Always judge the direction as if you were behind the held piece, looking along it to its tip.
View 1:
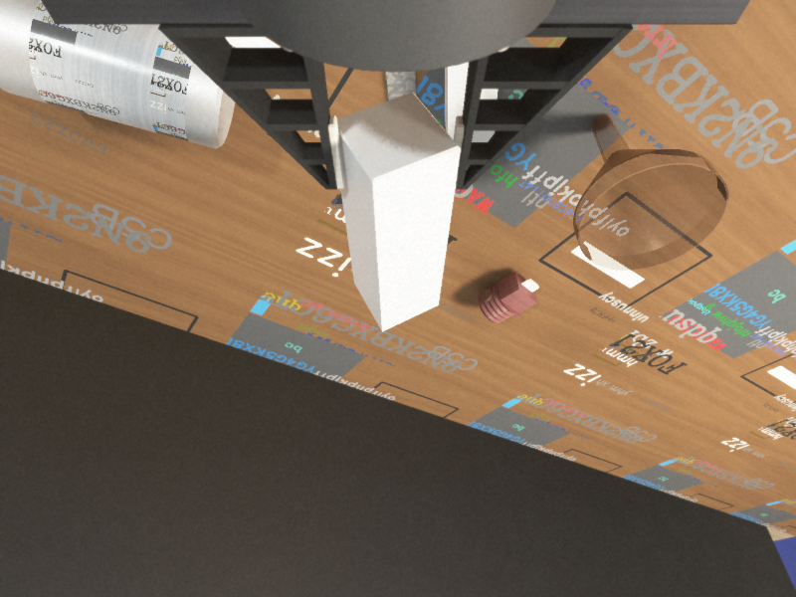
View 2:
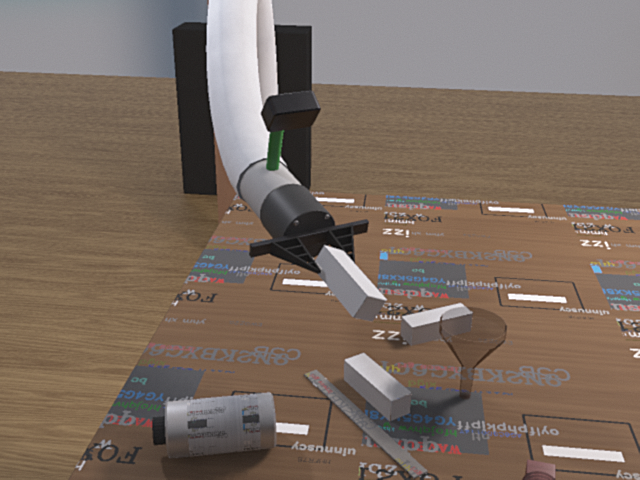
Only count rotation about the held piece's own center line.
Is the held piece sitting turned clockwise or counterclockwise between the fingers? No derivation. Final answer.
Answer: Counterclockwise
